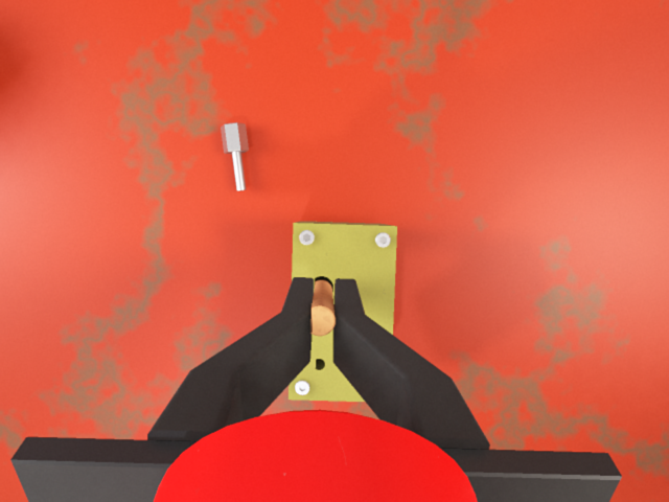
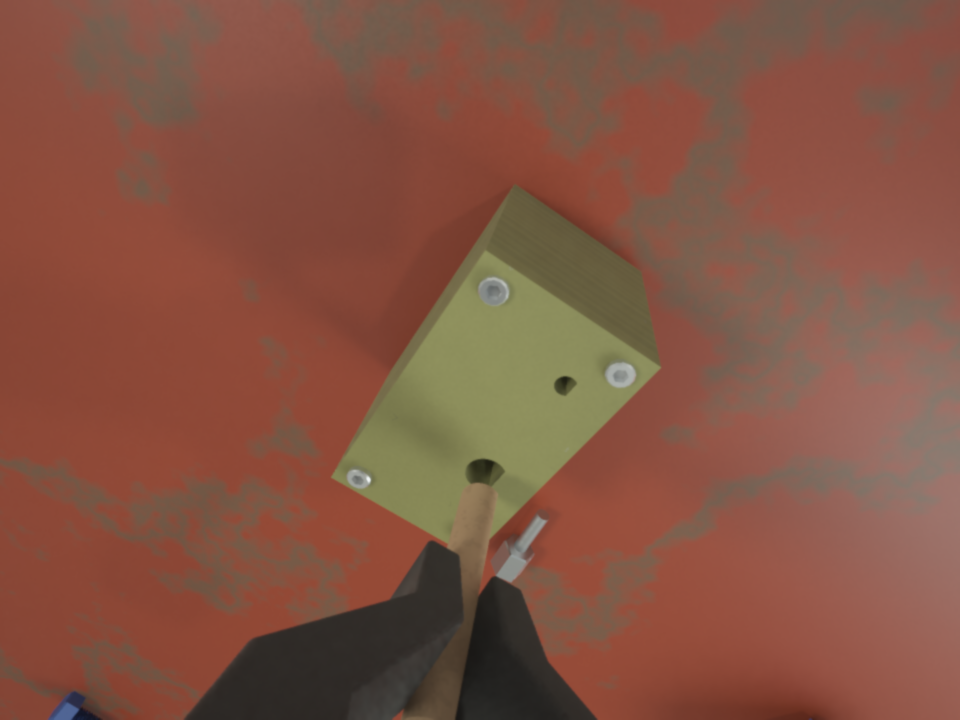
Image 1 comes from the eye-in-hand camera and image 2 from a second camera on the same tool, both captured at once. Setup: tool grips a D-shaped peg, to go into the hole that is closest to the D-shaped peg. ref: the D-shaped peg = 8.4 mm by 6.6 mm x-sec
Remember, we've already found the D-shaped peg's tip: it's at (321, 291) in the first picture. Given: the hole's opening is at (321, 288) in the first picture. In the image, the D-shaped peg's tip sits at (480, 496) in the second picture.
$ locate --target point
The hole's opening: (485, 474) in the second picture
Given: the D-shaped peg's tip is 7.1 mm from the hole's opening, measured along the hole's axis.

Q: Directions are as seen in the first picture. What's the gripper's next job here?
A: It's lined up and straight, so push it straight in.
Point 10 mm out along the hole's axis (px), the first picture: (321, 292)
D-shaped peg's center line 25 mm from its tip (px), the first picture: (320, 303)
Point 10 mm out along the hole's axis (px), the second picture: (478, 505)
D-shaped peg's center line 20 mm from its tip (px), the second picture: (464, 569)
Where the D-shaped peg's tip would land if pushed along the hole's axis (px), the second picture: (485, 474)
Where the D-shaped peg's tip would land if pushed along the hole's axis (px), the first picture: (321, 288)
